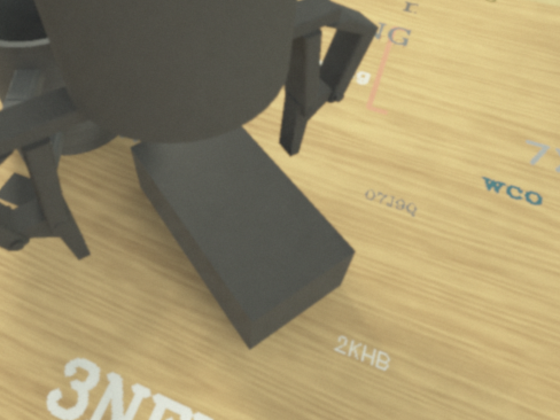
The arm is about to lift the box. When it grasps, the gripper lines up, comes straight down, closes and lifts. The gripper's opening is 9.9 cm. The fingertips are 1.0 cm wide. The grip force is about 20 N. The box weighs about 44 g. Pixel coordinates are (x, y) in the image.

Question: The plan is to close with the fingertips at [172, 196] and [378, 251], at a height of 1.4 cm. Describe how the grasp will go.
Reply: A finger hits the box on the way in.
